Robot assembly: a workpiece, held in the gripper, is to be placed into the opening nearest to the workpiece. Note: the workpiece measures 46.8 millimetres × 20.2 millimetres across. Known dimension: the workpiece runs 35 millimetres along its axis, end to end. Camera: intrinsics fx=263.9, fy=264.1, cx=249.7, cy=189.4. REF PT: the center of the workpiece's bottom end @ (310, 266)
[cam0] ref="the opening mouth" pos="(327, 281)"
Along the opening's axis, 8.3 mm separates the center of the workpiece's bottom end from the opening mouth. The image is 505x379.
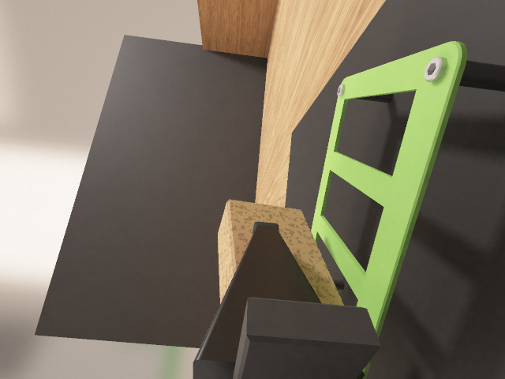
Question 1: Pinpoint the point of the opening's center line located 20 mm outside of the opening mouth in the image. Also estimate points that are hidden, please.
(278, 277)

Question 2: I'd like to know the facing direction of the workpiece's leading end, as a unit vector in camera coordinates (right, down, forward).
[0.96, 0.15, 0.25]

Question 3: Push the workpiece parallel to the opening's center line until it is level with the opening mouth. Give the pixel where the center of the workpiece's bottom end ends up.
(330, 268)

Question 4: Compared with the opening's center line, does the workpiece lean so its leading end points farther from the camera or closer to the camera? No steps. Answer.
farther

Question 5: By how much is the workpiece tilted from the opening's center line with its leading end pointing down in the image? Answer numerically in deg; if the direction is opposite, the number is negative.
-1

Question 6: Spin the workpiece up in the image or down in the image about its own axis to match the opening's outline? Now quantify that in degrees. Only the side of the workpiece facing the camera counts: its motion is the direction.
up, 17°

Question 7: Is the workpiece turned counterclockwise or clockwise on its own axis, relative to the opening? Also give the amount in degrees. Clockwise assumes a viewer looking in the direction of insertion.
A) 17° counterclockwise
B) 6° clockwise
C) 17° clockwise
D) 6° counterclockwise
C

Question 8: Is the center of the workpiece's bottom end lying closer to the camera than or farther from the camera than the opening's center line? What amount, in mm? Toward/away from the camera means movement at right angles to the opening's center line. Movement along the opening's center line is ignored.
closer, 4 mm

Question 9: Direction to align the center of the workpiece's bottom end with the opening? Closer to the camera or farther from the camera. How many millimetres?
farther, 4 mm

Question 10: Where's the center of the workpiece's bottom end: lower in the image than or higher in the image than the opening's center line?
higher
